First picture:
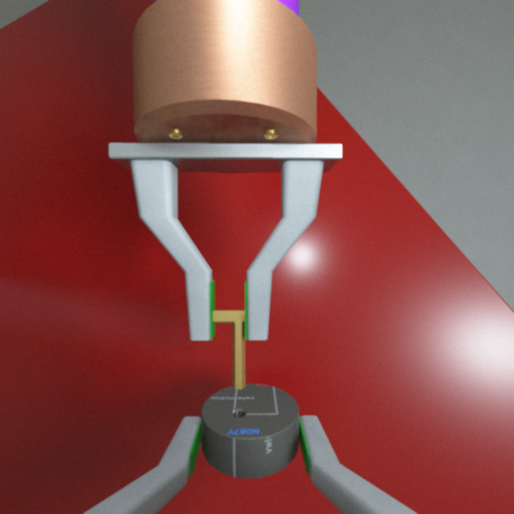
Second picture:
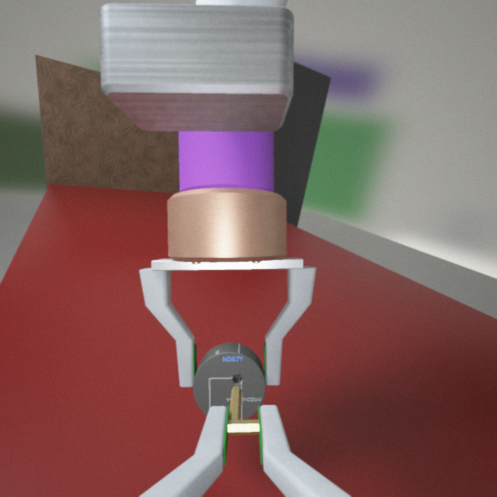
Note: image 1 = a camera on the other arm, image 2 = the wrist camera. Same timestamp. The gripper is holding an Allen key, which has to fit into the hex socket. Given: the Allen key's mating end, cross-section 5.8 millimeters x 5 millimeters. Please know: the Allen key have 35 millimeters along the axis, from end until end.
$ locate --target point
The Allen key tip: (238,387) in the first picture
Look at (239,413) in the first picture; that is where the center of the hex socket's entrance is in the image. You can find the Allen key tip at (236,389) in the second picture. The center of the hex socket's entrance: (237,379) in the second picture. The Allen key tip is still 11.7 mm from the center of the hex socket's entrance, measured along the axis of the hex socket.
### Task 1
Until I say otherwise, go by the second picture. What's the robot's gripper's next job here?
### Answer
It's lined up and straight, so push it straight in.
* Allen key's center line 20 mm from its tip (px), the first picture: (238,343)
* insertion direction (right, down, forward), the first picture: [0.00, 1.00, 0.04]
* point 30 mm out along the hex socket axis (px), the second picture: (235,409)
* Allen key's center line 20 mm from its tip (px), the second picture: (235,411)
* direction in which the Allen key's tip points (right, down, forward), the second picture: [-0.01, -0.03, 1.00]
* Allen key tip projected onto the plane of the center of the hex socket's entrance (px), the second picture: (237,379)
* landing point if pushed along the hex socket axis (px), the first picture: (239,413)
